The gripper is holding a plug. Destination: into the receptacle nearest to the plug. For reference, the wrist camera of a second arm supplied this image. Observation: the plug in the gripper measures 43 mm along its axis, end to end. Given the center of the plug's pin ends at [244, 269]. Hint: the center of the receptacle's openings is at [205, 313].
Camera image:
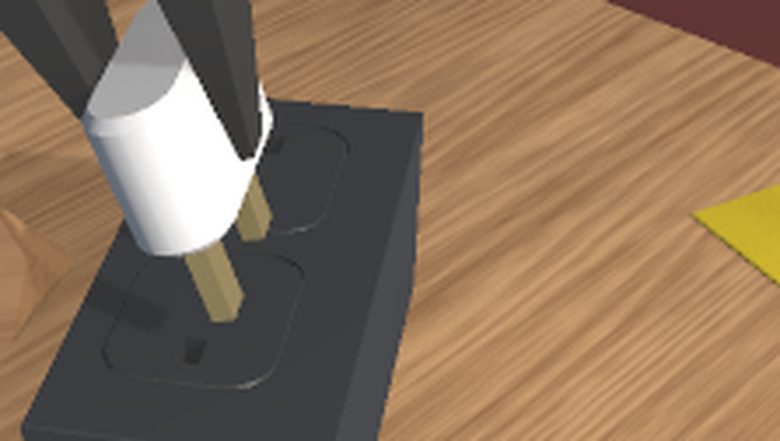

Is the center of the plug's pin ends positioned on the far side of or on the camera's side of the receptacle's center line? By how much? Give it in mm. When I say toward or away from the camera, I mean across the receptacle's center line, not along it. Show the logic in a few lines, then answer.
Tip at [244, 269], receptacle at [205, 313]
Gap along the axis ≈ 12.0 mm
Pushed straight in, it lands at [246, 324]
Its miss has a component of 13.8 px towards the camera
Scale that way ≈ 3.41 px/mm
Offset = 13.8 / 3.41 = 4.0 mm
Answer: Camera's side, 4.0 mm
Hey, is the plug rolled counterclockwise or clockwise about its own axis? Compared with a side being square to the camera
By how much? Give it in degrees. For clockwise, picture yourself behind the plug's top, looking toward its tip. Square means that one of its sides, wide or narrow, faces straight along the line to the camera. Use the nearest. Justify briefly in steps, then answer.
Across its tip, its midline runs from [233, 271] to [254, 268]
Square to the camera, that would run from [233, 274] to [254, 265]
So it's rolled about 27° clockwise
Answer: Clockwise, 27 degrees
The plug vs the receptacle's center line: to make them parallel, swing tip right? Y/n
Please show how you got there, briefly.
Tip at [244, 269]
30 mm back along its center line: [183, 121]
If it were straight, that would be at [236, 113]
The difference has a component of 53.3 px left
At about 6.29 px/mm, that's 53.3 / 6.29 = 8.5 mm
Its top leans asin(8.5 / 30) = 16° that way, so its tip points right
Answer: No
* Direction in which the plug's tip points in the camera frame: [0.29, 0.66, 0.69]
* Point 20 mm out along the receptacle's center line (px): [198, 219]
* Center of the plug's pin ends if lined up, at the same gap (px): [201, 258]
